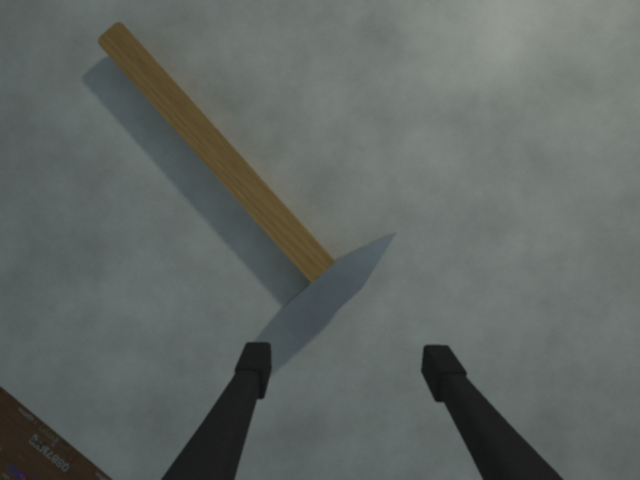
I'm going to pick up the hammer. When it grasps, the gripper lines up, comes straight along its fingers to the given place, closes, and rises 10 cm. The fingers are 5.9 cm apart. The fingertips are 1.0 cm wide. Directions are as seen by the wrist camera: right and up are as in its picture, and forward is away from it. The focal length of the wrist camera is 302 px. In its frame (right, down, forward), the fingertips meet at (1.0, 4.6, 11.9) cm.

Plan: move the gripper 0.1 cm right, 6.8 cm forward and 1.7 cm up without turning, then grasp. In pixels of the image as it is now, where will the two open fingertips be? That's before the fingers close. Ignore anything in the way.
(290, 285) and (385, 287)

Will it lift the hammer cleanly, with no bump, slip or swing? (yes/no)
no
